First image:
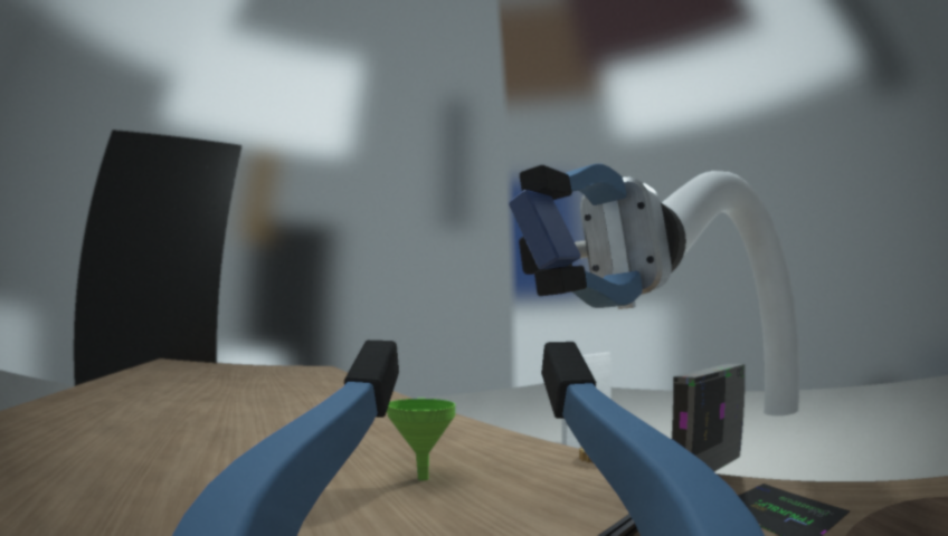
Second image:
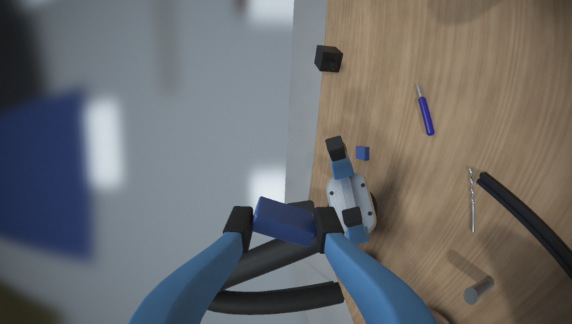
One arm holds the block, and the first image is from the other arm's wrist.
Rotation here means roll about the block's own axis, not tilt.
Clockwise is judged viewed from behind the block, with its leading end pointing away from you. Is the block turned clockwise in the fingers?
yes
